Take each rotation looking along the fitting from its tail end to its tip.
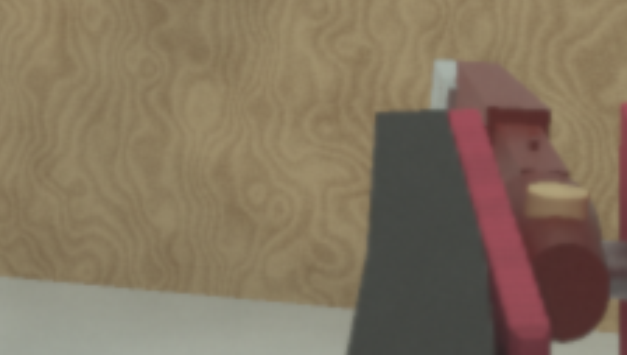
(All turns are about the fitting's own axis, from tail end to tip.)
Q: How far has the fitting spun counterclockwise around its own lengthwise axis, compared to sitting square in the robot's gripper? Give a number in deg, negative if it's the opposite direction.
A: -6
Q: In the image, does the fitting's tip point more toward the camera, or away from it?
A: Away
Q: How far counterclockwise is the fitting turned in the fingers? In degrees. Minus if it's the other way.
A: -6
